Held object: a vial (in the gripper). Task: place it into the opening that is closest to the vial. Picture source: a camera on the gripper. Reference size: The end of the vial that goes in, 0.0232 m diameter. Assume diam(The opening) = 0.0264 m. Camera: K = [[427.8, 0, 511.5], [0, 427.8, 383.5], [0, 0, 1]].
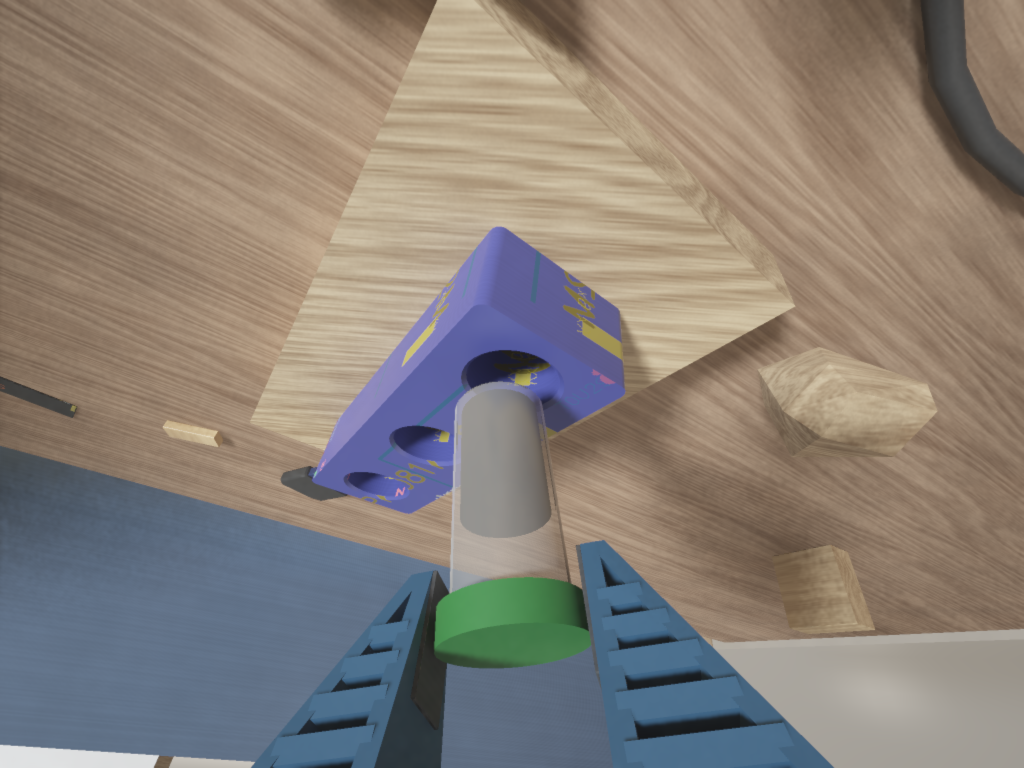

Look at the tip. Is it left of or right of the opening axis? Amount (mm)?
Left, 2.6 mm

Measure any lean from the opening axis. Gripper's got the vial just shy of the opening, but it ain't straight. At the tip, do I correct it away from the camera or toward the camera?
Toward

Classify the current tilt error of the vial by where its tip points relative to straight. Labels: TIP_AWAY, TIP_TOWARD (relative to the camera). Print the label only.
TIP_AWAY
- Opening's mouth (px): (512, 385)
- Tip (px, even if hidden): (498, 410)
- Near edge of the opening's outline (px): (517, 354)
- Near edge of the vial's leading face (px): (501, 382)
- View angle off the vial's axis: 48.4°
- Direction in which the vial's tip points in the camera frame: [-0.07, -0.70, 0.71]
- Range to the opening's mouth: 11.9 cm
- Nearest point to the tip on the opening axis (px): (508, 411)
